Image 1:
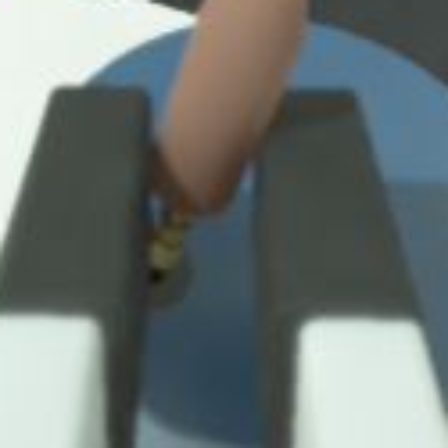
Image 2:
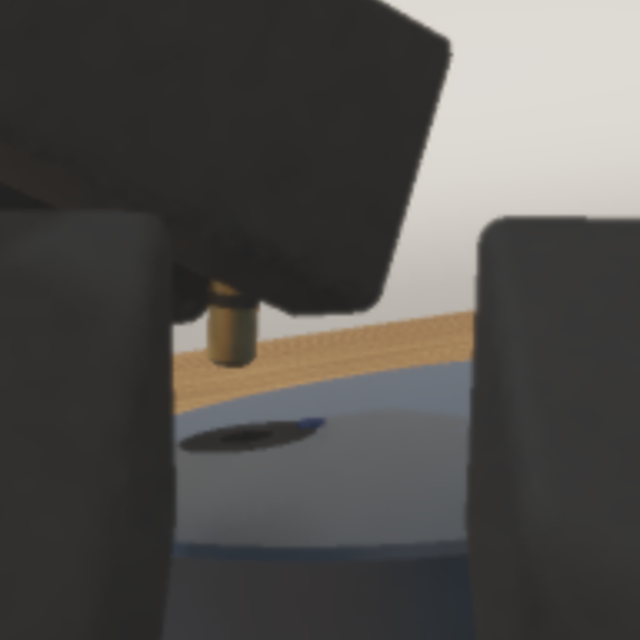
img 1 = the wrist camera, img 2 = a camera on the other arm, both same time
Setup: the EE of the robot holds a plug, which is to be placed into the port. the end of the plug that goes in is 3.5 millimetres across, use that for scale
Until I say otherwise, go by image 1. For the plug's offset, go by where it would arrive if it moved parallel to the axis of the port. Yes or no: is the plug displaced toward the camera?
Yes

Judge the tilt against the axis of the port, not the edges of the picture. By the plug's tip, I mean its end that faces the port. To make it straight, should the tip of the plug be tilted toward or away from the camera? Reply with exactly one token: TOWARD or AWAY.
AWAY

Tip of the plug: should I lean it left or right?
Right.

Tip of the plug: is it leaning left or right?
Left.

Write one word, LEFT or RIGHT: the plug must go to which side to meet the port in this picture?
LEFT

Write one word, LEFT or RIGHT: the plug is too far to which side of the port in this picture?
RIGHT

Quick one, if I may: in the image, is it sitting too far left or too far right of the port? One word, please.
right
